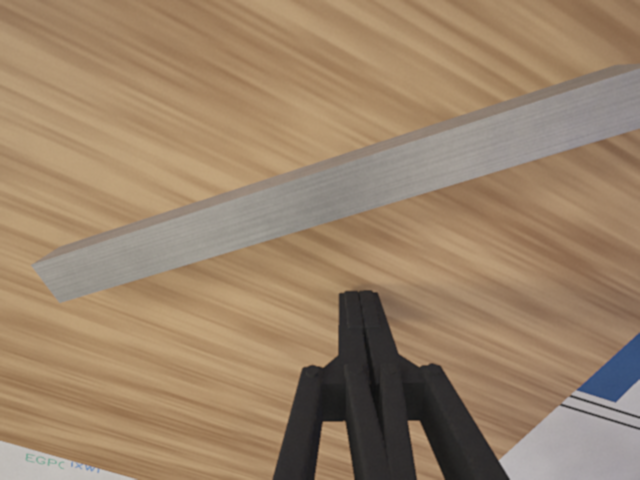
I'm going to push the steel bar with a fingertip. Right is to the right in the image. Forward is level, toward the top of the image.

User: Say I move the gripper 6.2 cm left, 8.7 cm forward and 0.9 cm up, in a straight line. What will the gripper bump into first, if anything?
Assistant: The steel bar

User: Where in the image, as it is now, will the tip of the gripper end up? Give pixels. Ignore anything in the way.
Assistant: (200, 125)

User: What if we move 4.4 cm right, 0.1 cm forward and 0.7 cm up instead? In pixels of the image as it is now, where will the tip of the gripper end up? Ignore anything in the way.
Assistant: (452, 315)

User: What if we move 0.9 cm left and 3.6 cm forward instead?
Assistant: (341, 242)

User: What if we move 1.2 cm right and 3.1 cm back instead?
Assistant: (377, 356)

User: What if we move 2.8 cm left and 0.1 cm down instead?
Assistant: (301, 306)
